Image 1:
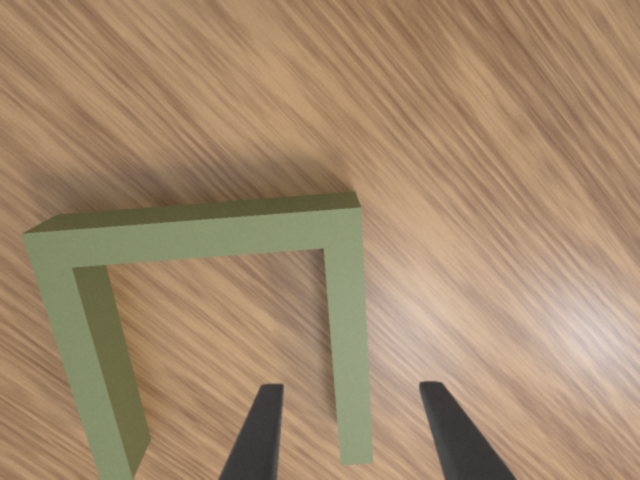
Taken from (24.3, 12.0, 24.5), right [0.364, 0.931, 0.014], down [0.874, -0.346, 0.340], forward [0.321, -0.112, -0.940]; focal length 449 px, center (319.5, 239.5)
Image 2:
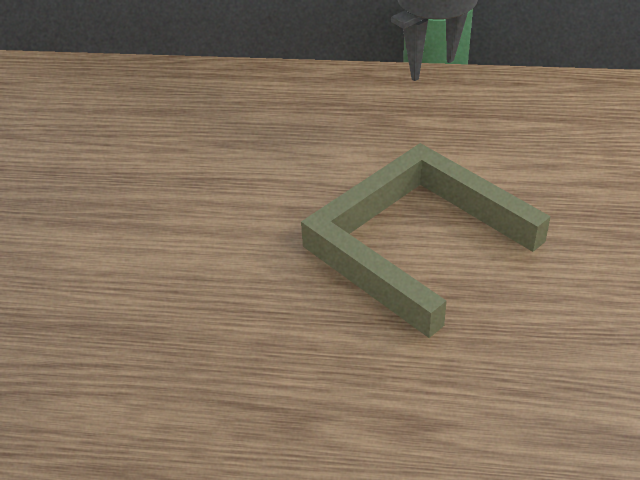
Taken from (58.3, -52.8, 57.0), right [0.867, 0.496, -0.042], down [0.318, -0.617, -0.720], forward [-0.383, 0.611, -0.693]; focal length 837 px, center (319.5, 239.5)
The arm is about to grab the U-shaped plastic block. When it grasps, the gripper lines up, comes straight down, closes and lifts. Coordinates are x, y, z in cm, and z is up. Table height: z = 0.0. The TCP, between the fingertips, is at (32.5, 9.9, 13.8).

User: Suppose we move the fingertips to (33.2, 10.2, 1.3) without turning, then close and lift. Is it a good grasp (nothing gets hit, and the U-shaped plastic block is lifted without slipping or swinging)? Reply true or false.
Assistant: true

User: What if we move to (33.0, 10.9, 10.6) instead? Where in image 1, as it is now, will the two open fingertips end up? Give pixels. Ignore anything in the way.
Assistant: (319, 331) and (428, 330)

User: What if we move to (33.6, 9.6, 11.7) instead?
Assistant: (291, 375) and (406, 373)
